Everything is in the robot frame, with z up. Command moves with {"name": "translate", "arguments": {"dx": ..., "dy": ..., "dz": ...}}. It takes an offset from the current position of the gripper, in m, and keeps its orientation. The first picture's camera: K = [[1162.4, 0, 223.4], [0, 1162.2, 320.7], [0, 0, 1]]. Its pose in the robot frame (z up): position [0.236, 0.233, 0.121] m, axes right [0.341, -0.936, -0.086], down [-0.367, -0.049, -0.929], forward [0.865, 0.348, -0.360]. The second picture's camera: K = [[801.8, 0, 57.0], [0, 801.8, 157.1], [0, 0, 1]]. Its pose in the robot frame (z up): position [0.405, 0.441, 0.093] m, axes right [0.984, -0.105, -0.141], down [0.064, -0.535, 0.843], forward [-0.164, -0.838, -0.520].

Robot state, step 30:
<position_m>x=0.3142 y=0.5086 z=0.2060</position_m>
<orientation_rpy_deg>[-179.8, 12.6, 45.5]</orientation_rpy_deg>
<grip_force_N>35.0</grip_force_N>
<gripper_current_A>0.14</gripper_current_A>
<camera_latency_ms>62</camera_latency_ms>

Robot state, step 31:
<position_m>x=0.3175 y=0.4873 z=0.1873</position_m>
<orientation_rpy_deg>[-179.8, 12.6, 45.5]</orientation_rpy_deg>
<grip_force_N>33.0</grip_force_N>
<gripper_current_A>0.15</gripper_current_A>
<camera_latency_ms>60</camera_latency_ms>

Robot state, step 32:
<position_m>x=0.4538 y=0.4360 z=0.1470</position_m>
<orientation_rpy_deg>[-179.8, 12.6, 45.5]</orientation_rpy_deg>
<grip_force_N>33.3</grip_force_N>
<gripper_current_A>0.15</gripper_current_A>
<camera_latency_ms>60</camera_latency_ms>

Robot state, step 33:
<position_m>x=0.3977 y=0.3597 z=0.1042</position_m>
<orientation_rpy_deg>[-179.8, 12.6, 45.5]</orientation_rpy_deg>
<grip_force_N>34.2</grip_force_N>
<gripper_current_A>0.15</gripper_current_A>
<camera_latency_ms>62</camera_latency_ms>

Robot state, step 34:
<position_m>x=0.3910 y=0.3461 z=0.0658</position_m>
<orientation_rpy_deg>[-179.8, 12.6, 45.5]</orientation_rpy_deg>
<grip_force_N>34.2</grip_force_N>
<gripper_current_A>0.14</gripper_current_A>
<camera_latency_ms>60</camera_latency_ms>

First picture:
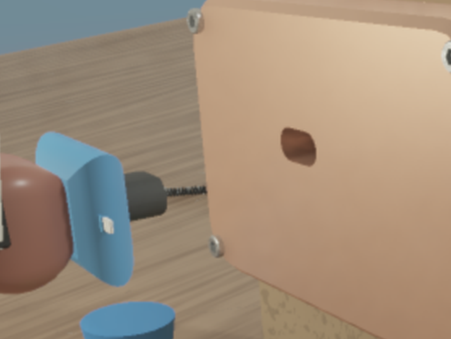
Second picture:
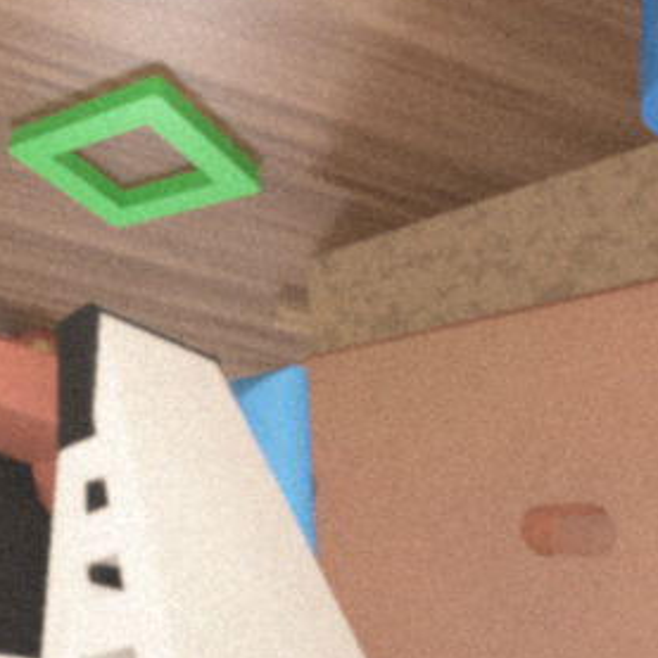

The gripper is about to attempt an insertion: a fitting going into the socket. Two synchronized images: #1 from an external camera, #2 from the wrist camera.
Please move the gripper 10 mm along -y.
{"name": "translate", "arguments": {"dx": 0.0000, "dy": -0.0100, "dz": 0.0000}}
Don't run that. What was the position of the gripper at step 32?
x=0.4538 y=0.4360 z=0.1470
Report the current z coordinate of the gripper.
0.0658
